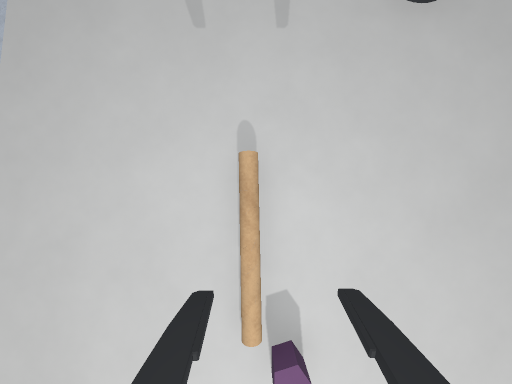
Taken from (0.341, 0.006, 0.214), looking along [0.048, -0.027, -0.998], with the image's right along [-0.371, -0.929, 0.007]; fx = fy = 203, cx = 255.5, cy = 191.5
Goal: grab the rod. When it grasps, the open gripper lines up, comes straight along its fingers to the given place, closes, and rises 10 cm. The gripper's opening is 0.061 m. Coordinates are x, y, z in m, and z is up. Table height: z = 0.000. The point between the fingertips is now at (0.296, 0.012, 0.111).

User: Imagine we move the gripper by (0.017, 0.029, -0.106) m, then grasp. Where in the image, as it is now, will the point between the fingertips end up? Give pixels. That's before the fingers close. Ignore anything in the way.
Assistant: (232, 241)

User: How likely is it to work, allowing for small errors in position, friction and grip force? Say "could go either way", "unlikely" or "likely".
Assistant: likely

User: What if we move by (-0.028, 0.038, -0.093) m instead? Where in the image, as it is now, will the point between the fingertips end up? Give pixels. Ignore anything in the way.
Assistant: (238, 292)
